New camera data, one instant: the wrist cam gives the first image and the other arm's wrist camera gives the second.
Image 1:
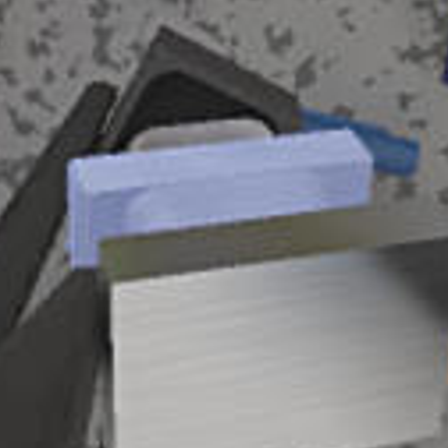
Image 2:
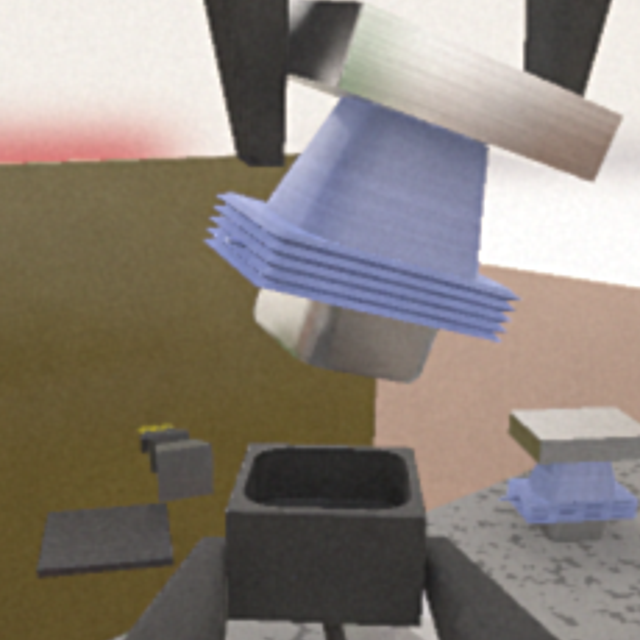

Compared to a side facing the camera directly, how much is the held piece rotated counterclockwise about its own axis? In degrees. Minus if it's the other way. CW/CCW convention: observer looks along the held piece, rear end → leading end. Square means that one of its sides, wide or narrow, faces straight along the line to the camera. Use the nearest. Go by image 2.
31.9
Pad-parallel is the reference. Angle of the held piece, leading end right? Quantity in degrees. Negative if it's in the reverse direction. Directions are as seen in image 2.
-15.7
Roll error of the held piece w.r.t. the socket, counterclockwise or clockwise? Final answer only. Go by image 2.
Counterclockwise
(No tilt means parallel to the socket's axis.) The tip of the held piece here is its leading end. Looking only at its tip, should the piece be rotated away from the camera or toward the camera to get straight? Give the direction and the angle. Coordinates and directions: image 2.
Toward the camera, 1.5°
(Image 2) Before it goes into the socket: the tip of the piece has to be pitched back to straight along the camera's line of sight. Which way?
Toward the lens
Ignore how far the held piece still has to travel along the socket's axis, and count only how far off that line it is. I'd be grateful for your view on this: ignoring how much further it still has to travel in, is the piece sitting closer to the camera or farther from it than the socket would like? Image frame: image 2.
farther
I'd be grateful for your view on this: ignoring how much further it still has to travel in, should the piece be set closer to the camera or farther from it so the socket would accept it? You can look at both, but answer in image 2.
closer
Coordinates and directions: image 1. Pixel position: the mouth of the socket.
[191, 155]
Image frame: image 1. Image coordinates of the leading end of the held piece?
[198, 184]
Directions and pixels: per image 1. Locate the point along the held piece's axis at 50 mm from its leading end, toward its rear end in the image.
[271, 328]
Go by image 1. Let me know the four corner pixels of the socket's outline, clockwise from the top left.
[159, 58], [291, 127], [220, 247], [91, 183]
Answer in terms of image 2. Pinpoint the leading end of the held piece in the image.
[333, 348]
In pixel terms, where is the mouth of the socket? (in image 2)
[328, 475]
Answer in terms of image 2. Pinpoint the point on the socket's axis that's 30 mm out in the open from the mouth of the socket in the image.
[330, 341]
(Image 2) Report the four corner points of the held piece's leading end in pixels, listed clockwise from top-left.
[248, 313], [358, 336], [423, 386], [301, 364]
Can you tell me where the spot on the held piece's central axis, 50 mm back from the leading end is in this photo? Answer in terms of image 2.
[419, 110]
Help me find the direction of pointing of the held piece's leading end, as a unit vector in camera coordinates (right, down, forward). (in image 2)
[-0.31, 0.89, 0.34]
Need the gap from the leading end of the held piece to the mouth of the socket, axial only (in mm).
27.5 mm
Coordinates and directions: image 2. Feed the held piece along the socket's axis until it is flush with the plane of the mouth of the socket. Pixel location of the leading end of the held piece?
[331, 469]
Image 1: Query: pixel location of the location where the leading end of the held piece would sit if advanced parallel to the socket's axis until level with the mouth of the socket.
[200, 143]
